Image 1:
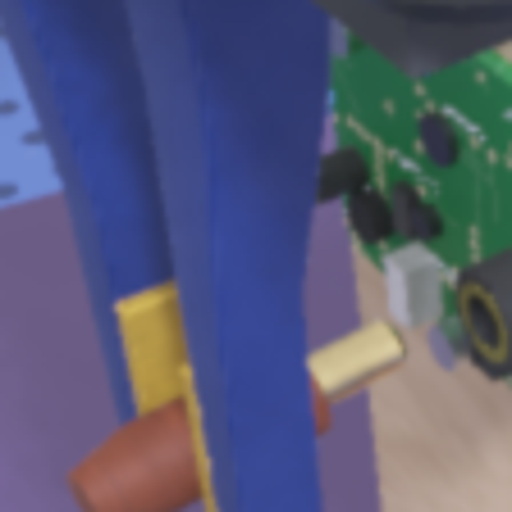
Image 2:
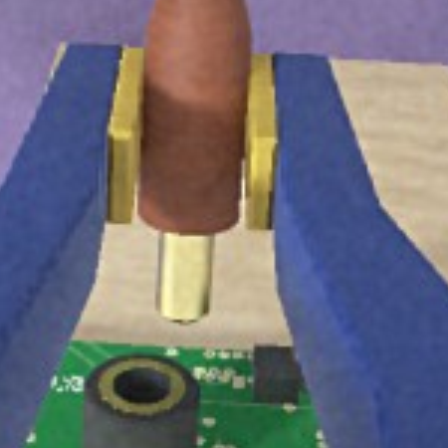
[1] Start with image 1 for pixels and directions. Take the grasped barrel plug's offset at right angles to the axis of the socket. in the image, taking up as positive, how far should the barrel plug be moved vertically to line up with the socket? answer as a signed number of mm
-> -2 mm
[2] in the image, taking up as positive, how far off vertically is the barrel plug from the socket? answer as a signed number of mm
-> +2 mm
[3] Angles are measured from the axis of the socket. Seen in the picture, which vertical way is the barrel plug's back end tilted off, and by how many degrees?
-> Down, 4°
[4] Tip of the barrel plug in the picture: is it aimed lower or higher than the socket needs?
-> higher
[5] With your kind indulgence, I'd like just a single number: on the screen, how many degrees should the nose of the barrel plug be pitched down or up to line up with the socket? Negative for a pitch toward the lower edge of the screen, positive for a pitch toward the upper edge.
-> -4°
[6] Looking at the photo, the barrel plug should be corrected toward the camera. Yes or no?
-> Yes
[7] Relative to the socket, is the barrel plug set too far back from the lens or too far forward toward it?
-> Too far back from the lens, 3 mm.
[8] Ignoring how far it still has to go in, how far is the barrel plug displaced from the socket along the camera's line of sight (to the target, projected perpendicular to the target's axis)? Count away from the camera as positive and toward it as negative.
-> +3 mm
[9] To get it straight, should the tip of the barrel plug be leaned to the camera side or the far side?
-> Lean it 4° to the far side.
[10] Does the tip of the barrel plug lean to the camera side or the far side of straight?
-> It leans to the camera side, by 4°.
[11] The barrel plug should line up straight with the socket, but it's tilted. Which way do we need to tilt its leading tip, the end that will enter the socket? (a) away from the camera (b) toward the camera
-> a
